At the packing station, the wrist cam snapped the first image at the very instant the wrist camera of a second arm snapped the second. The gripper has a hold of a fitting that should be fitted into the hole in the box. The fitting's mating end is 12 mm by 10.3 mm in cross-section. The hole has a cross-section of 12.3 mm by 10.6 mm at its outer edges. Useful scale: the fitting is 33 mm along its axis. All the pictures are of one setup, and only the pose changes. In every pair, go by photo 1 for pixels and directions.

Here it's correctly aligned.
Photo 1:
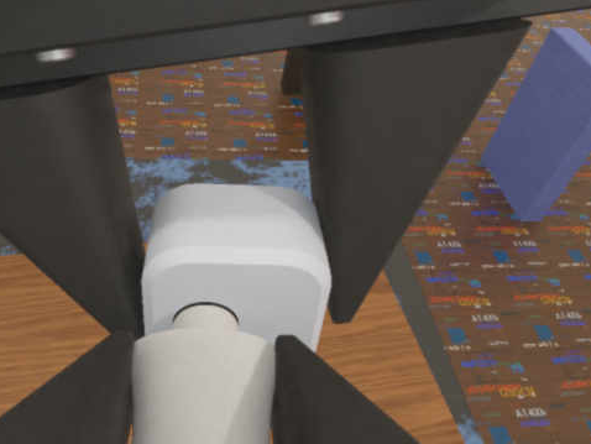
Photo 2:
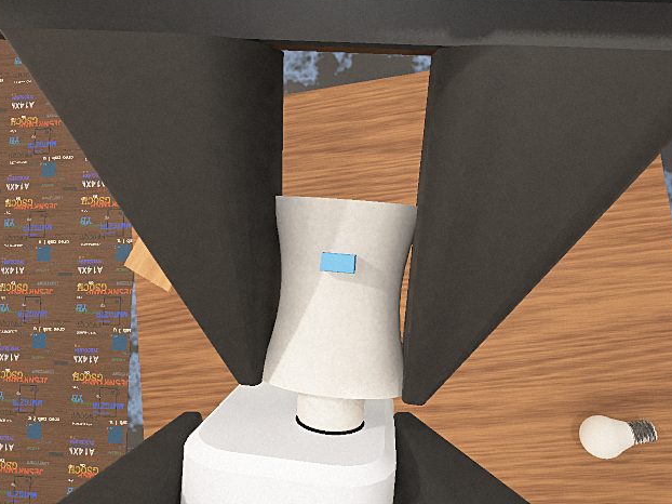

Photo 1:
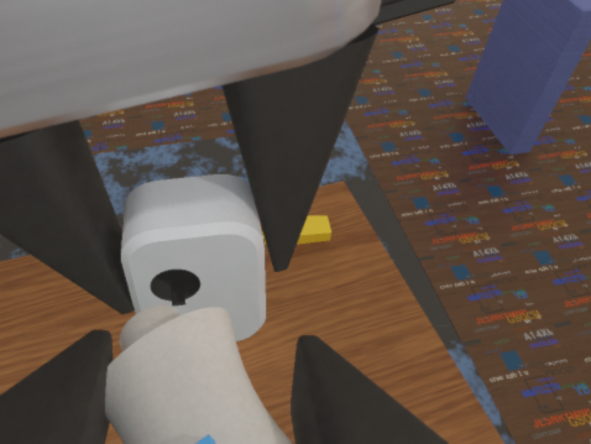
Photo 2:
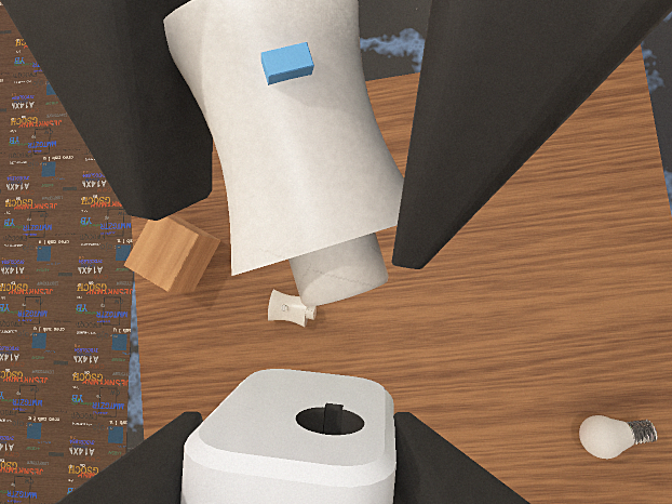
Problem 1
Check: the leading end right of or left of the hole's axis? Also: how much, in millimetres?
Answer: 4.5 mm left
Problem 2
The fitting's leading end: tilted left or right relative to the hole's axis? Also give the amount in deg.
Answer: 21° left
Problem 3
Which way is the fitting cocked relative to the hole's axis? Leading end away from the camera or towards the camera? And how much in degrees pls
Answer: 4° away
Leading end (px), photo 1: (150, 328)
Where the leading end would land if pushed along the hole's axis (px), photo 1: (152, 226)
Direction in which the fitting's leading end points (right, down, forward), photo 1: [-0.46, -0.51, 0.73]
